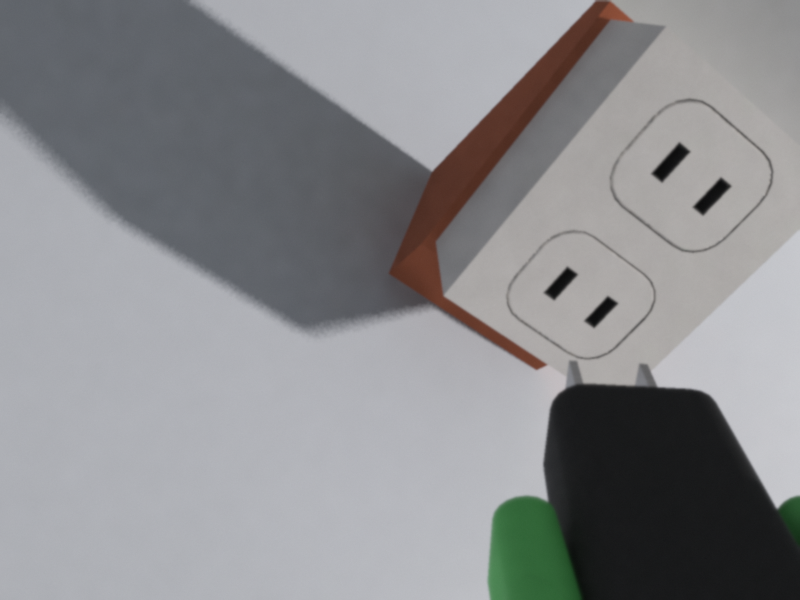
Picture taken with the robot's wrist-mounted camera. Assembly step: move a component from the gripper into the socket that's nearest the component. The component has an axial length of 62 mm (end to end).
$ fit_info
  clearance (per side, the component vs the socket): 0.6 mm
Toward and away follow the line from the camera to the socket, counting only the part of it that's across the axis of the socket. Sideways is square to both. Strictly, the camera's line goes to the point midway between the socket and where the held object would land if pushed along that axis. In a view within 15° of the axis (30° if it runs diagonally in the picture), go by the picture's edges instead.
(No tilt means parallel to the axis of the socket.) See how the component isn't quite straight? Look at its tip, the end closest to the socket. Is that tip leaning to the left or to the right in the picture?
Right

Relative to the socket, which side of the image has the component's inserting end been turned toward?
Right

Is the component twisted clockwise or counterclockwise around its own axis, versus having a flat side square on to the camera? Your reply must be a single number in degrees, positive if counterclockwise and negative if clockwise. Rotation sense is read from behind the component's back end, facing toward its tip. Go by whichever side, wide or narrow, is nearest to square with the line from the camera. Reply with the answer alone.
-22.5

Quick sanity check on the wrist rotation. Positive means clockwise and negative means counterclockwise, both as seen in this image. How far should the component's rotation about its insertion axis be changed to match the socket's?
36.0°

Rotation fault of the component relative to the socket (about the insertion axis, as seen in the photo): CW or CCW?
CCW

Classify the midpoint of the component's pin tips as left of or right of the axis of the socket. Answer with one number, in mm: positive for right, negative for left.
-3.4

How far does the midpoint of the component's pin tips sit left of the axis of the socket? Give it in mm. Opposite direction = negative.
3.4
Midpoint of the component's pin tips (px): (605, 375)
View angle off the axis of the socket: 30.0°
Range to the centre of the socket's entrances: 15.3 cm
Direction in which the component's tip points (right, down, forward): [0.10, -0.46, 0.88]
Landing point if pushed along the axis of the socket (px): (565, 300)
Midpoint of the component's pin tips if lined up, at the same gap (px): (624, 372)
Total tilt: 5.9°
